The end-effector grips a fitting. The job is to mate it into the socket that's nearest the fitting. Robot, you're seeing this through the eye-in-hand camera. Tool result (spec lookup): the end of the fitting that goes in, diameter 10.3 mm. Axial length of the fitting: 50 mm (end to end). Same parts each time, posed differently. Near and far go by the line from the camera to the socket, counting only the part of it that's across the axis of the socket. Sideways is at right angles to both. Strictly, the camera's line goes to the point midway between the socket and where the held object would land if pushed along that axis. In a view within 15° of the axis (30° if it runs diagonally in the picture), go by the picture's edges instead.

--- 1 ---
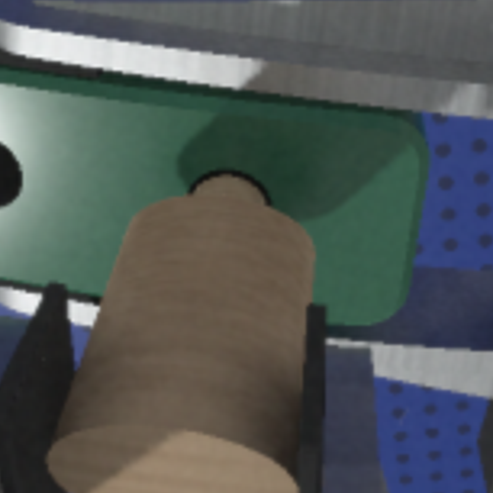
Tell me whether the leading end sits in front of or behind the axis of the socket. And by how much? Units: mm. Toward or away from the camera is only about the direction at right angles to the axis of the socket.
0 mm

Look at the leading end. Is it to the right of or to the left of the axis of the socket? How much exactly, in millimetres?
0 mm

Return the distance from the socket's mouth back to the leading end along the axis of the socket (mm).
0 mm

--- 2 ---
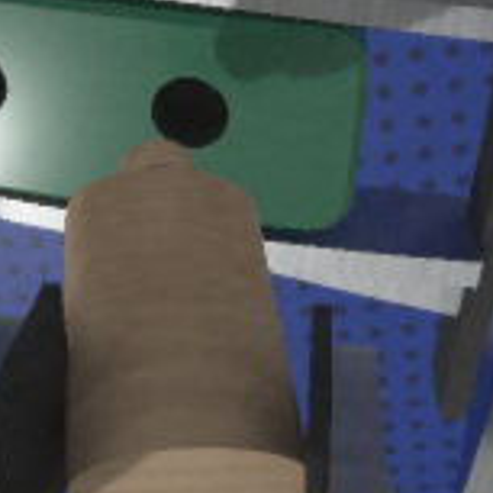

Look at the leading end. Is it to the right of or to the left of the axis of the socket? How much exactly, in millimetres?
left, 2 mm

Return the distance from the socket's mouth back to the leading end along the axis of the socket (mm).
19 mm
